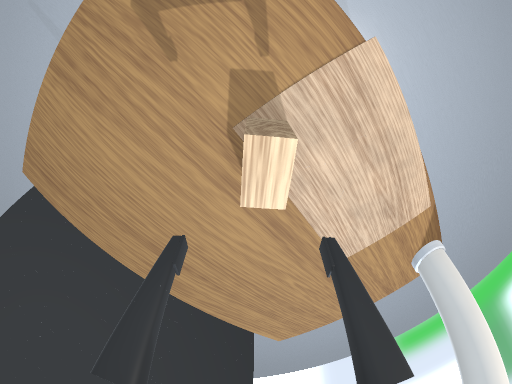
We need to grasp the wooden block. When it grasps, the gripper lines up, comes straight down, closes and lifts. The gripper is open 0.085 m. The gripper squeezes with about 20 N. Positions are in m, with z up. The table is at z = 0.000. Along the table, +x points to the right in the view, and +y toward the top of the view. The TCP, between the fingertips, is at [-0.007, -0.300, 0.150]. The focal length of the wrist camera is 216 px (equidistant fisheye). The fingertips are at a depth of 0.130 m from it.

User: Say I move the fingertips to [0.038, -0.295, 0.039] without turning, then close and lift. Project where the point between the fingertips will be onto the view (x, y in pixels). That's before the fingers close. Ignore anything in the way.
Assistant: [297, 162]

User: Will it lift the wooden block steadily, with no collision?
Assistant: No.
